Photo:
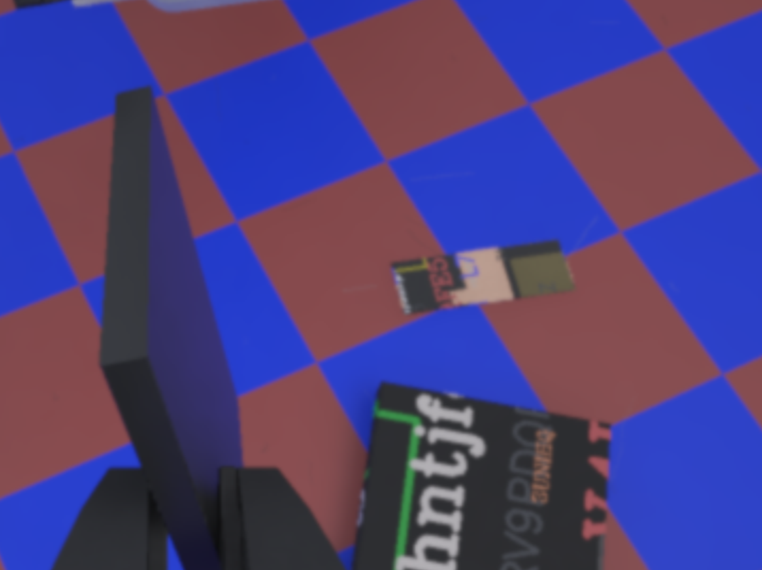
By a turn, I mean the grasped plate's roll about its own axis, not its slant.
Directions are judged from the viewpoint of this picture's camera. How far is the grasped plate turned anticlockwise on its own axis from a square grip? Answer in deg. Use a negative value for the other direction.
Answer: 14
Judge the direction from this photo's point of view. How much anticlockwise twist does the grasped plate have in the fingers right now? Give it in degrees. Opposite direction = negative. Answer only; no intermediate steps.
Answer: 14
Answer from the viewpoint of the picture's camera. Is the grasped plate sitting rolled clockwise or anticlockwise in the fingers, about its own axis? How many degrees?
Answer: 14° anticlockwise
